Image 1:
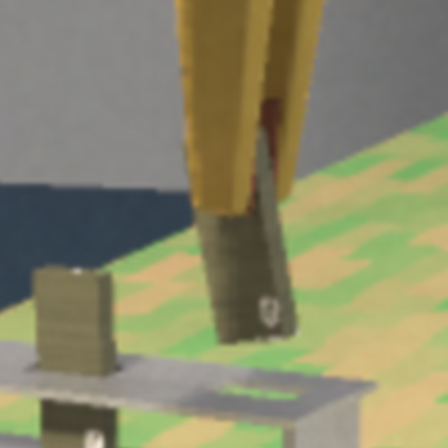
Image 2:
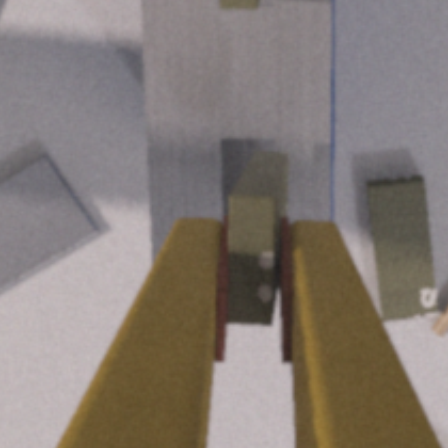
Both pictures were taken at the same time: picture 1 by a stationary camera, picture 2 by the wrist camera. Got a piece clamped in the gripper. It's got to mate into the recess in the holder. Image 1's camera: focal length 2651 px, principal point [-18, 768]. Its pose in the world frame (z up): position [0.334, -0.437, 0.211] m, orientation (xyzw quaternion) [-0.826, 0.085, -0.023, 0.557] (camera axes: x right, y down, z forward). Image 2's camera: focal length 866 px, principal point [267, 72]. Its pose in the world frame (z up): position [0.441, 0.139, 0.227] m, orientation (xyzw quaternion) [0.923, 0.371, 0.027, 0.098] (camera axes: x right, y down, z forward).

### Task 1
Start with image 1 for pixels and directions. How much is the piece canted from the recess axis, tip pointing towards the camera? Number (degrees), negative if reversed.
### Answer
3
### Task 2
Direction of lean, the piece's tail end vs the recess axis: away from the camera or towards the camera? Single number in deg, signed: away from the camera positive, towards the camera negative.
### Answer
3
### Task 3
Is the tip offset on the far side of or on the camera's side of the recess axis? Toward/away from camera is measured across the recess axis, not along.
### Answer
Far side
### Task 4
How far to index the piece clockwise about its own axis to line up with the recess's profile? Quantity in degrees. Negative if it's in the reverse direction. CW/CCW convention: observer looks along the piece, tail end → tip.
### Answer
-2
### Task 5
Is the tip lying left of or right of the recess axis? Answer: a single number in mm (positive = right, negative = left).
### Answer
0.3
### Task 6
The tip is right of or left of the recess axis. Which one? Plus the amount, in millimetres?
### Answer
Right, 0.3 mm
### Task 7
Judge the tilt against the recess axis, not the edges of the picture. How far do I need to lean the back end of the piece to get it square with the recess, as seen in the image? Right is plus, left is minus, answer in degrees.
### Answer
9°
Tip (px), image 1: [258, 339]
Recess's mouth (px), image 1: [258, 388]
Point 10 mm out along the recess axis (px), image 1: [257, 342]
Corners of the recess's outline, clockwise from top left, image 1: [201, 389], [227, 378], [314, 388], [289, 399]
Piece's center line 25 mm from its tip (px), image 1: [238, 221]
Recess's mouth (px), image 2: [248, 192]
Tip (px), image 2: [270, 197]
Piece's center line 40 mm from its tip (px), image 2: [253, 254]
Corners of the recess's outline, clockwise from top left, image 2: [220, 138], [275, 138], [276, 244], [222, 245]
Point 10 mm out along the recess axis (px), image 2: [246, 211]
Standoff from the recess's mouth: 9.4 mm
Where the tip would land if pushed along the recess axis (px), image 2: [271, 180]
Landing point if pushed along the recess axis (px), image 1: [259, 383]
